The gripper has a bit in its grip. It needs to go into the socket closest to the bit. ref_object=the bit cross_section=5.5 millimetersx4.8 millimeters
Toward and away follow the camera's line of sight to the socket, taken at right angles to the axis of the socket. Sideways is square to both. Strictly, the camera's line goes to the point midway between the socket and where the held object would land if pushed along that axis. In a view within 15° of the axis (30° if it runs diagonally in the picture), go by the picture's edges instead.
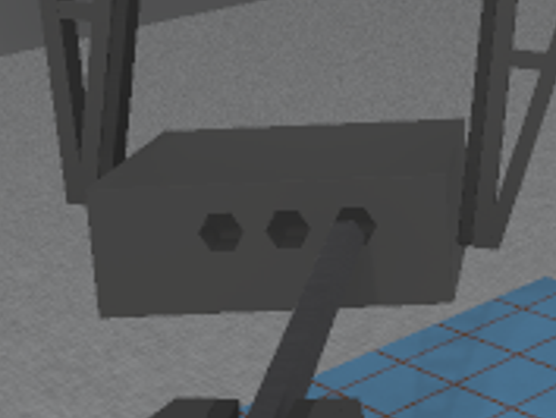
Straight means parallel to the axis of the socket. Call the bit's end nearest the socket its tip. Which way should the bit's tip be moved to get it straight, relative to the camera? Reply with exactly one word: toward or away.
away
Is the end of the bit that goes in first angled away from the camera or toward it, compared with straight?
toward
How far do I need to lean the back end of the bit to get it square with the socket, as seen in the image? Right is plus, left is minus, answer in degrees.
-2°
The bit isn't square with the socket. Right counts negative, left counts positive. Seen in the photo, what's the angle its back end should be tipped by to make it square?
2°
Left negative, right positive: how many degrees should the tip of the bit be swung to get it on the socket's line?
2°
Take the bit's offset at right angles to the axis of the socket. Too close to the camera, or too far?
Too far.
